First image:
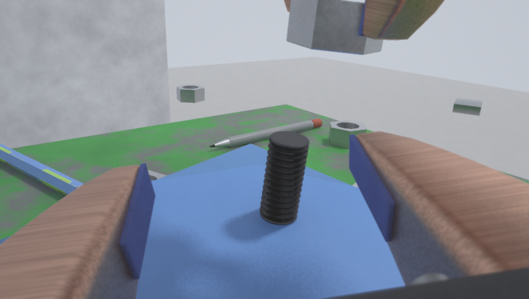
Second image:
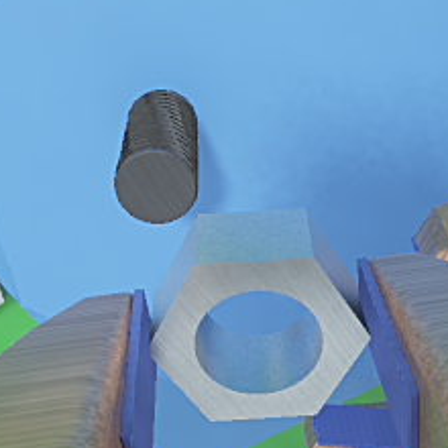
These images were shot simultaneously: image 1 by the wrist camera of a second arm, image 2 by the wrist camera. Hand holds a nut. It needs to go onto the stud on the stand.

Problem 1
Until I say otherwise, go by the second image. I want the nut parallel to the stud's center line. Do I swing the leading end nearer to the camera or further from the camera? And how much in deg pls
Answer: 0 deg
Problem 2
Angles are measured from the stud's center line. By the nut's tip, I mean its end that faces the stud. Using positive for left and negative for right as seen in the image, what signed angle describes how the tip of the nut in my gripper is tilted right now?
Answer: -2°
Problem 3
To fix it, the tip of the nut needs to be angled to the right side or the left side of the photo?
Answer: It needs to be angled to the left side.
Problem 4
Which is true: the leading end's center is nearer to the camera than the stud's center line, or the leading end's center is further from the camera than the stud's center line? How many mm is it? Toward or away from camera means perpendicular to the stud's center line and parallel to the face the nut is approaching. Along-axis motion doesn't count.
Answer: Nearer, 2 mm
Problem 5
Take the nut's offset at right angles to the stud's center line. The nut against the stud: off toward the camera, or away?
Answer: toward the camera
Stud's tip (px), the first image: (289, 138)
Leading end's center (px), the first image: (333, 46)
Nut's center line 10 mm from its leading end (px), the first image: (338, 13)
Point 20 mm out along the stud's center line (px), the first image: (297, 87)
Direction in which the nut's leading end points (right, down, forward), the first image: [-0.10, 0.93, 0.37]
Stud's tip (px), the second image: (156, 188)
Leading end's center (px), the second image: (256, 288)
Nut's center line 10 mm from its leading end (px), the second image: (258, 328)
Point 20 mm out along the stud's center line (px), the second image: (150, 241)
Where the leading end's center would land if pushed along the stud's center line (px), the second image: (243, 179)
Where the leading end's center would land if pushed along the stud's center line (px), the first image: (313, 156)
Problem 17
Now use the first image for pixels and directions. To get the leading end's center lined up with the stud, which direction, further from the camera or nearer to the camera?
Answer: Further
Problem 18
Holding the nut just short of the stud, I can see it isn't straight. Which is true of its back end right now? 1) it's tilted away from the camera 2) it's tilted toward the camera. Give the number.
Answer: 1
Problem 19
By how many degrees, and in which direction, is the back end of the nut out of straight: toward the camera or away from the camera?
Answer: 2°, away from the camera
